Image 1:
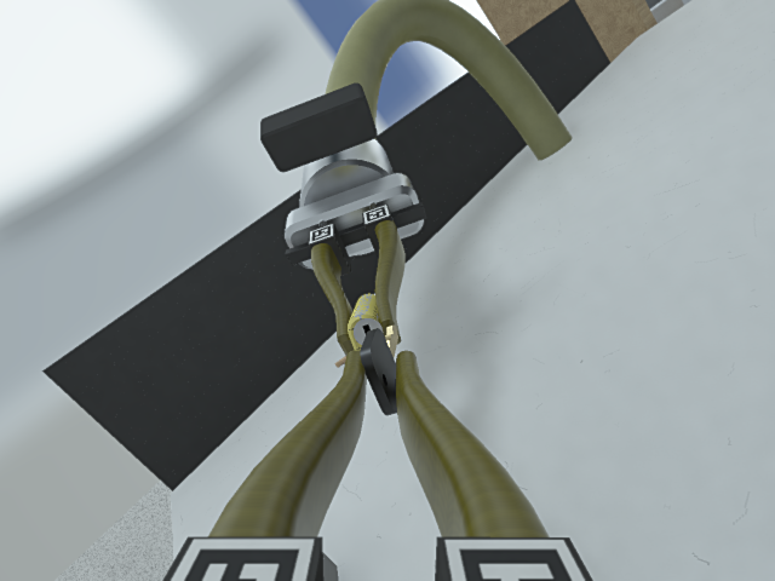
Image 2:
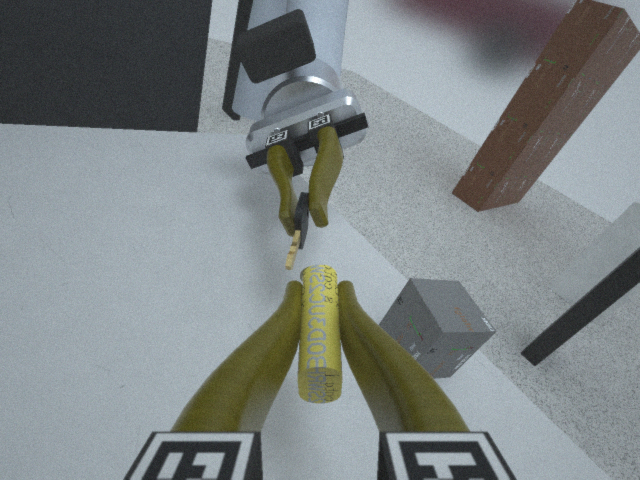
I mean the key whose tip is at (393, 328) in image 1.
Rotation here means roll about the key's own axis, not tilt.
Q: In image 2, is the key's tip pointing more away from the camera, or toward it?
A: toward
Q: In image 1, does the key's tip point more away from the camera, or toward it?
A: away
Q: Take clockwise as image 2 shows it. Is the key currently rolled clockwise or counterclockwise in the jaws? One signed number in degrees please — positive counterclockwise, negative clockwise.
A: -22
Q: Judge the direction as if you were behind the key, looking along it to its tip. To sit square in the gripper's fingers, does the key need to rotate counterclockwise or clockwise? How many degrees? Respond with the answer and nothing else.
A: clockwise, 22°
